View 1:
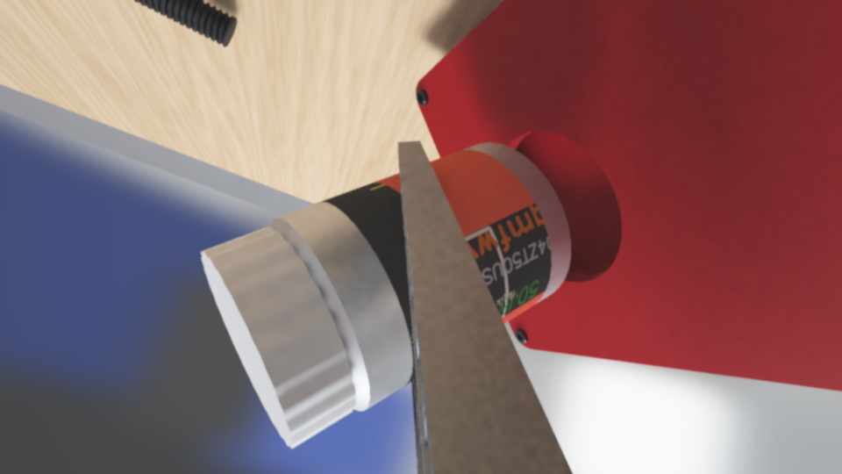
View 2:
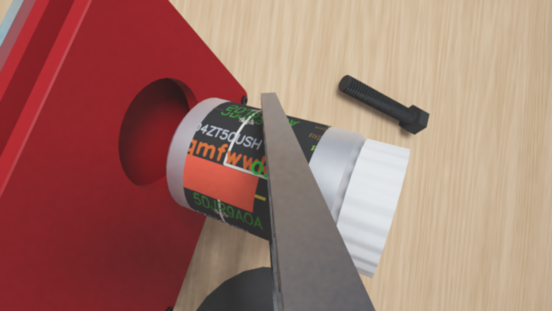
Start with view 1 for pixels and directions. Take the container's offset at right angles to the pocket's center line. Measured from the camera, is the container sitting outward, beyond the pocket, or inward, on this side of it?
Inward
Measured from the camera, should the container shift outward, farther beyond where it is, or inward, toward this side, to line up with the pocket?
Outward
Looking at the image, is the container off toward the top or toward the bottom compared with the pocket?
It's off toward the top of the image.
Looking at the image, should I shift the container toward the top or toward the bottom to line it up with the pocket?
Shift it toward the bottom of the image.
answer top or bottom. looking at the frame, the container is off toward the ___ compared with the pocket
top
